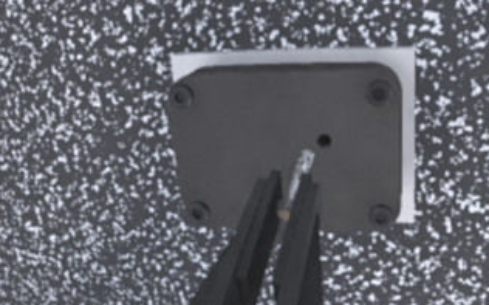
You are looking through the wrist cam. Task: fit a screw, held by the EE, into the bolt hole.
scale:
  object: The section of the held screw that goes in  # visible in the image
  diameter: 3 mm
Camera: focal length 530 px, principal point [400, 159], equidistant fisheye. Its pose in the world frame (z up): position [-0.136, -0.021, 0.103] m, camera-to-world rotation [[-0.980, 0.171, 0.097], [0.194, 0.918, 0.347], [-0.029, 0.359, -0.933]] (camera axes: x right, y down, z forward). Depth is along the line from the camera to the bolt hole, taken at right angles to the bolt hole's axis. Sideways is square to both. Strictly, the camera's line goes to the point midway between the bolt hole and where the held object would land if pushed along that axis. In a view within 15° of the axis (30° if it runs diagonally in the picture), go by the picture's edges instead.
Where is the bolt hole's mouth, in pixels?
[324, 141]
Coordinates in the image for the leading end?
[307, 154]
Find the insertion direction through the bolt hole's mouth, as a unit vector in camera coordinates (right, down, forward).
[0.03, -0.36, 0.93]
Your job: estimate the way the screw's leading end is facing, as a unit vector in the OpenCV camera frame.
[0.16, -0.76, 0.63]
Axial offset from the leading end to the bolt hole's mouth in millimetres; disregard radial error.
12.9 mm
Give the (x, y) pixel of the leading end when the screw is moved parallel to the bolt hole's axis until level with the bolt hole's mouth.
[317, 136]
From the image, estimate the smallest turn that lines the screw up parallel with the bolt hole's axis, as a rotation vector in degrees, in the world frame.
[27, -14, 0]
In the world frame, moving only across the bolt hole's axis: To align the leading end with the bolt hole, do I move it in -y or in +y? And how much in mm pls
+y, 1.5 mm
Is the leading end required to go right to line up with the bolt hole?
yes
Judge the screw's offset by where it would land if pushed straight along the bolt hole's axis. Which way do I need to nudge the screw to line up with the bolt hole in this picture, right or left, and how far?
Right, 2.1 mm
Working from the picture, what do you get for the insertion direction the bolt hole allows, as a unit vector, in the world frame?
[0.00, 0.00, -1.00]
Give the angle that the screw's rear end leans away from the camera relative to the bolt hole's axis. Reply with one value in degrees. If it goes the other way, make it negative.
+30
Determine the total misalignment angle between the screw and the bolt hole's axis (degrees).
30°
